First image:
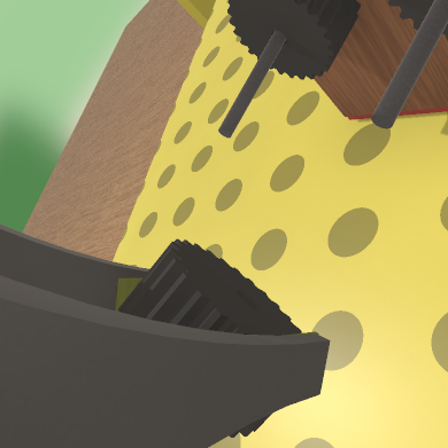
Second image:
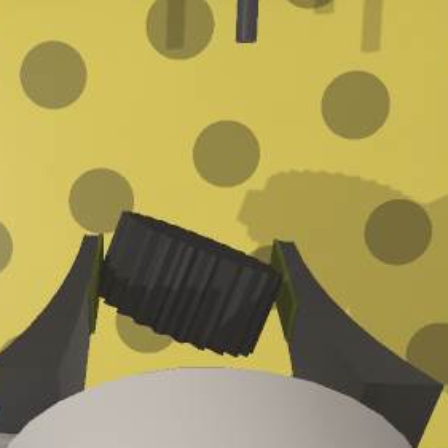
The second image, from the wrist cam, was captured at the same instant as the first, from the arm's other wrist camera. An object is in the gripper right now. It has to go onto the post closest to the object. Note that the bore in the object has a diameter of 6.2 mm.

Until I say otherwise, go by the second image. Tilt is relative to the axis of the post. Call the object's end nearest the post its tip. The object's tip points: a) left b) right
b
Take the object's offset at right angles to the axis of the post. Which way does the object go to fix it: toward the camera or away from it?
Away from the camera, 3 mm.
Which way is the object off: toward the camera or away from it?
Toward the camera, 3 mm.
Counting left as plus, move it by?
-9 mm
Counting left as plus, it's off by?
9 mm
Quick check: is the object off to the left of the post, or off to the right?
It's off to the left.
